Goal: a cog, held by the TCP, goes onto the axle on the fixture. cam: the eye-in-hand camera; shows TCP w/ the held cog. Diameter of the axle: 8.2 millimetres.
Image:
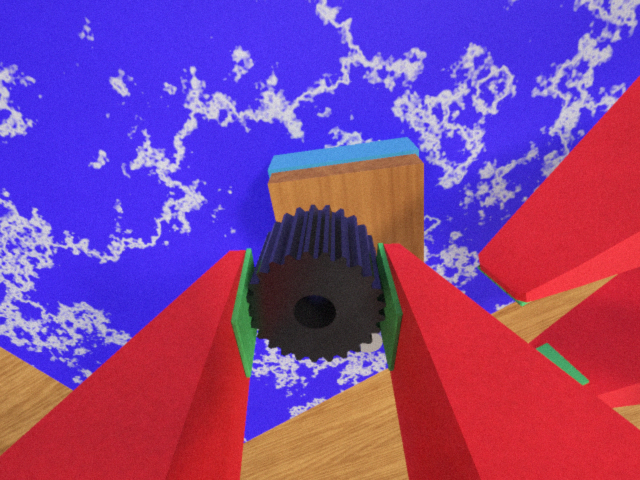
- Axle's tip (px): (368, 342)
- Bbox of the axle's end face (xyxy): [354, 331, 382, 352]
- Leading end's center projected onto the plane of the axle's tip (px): (319, 254)
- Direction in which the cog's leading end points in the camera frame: [0.04, -0.48, 0.88]
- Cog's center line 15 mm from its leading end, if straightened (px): (319, 292)
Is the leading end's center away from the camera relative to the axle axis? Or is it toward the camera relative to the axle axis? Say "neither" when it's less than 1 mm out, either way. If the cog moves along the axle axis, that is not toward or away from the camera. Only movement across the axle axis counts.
Toward
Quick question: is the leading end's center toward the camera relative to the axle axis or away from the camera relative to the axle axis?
Toward
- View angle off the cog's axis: 31°
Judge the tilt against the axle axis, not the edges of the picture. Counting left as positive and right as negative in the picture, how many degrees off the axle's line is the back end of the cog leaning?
2°
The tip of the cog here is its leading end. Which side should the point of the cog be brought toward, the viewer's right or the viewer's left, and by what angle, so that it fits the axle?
The viewer's left, 2°
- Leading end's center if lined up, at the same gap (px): (368, 344)
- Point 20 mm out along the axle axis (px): (378, 403)
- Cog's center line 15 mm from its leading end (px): (316, 292)
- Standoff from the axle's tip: 0.7 mm
